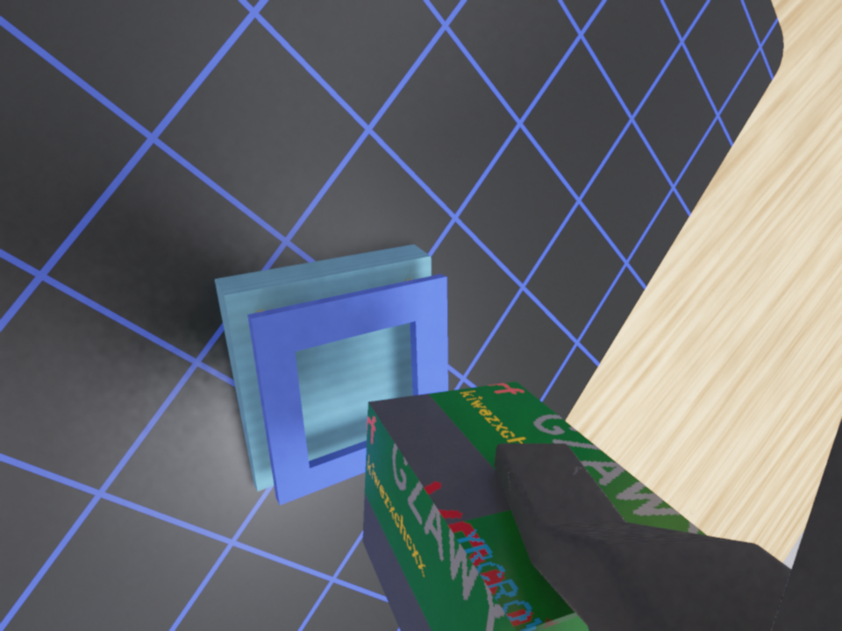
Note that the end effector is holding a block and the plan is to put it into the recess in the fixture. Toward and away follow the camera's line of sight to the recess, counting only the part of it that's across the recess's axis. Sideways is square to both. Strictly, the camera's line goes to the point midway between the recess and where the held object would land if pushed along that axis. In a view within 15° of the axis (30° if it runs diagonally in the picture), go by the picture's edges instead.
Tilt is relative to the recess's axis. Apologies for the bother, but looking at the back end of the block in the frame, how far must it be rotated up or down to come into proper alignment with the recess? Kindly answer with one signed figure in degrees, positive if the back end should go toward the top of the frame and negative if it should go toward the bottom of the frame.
+7.4°

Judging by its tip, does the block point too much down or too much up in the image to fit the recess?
up

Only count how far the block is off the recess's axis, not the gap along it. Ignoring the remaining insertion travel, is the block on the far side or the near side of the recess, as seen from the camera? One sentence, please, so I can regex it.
It is on the near side.

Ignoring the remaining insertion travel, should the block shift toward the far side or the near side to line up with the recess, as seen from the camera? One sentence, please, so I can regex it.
It should shift toward the far side.

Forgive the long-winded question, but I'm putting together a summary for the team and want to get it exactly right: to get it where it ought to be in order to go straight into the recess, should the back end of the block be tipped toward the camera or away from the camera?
Away

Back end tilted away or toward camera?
toward

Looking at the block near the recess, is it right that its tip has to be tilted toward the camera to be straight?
Yes

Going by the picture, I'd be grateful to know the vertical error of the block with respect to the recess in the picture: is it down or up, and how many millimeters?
Up, 1 mm

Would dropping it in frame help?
Yes

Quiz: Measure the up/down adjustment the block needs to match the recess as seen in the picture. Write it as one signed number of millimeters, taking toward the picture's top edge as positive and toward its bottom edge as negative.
-1 mm

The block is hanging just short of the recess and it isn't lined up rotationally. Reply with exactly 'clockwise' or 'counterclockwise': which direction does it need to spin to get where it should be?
counterclockwise
